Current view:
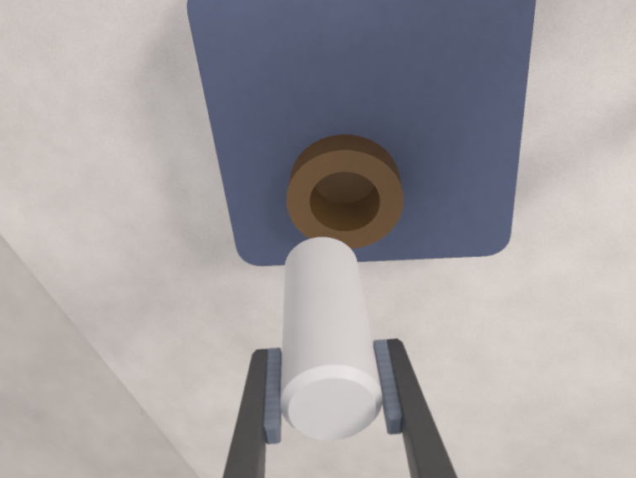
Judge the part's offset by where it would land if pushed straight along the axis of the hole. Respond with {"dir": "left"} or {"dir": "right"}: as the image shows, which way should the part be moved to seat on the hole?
{"dir": "right"}
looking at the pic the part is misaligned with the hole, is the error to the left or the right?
to the left
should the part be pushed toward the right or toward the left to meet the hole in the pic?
toward the right
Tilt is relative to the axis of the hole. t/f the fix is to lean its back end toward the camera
false
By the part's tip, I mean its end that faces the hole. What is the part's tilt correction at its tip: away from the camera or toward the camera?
The tip needs 4° toward the camera.
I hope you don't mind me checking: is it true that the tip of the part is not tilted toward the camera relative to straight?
Yes
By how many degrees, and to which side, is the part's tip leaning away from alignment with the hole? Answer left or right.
5 degrees, left
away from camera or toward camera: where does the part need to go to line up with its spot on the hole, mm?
away from camera, 4 mm
